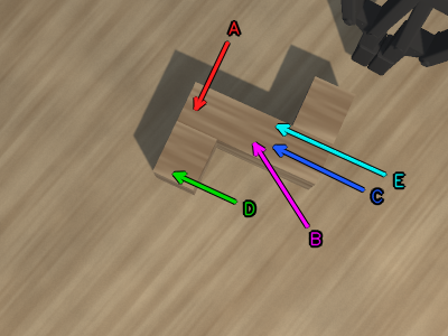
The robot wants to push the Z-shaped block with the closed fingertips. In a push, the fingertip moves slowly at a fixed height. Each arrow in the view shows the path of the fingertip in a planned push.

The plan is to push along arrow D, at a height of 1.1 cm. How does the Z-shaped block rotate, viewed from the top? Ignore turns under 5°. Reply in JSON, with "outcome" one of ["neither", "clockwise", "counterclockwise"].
{"outcome": "clockwise"}
